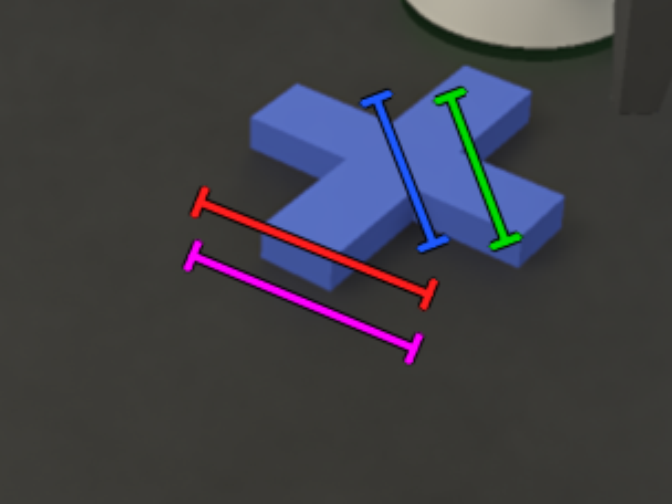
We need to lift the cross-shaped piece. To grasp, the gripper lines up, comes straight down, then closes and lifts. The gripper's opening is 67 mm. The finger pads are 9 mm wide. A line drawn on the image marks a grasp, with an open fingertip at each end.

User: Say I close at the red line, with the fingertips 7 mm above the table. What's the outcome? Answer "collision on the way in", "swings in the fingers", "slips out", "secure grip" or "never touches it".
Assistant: secure grip
